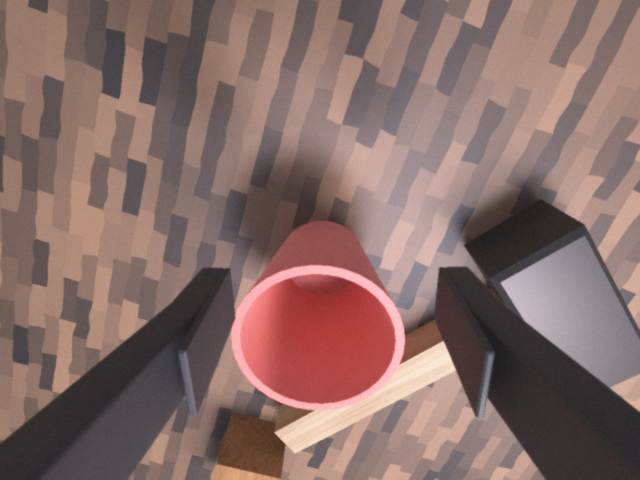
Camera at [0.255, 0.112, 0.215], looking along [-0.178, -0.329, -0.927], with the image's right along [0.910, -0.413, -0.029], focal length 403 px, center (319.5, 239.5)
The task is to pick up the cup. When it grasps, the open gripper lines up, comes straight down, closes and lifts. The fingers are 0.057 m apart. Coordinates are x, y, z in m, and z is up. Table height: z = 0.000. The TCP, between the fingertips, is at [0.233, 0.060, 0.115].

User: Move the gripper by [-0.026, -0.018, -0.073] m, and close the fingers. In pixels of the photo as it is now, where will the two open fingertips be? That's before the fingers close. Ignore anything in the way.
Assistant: [239, 267] and [359, 266]

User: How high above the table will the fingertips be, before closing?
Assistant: 0.042 m

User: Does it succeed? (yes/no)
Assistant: no

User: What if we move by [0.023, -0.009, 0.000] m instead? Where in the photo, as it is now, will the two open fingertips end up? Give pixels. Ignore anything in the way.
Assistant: [319, 289] and [525, 289]

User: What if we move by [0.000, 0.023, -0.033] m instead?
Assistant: [222, 192] and [391, 190]

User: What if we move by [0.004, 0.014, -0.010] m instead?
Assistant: [231, 234] and [426, 233]

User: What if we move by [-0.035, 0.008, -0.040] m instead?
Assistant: [168, 256] and [316, 255]
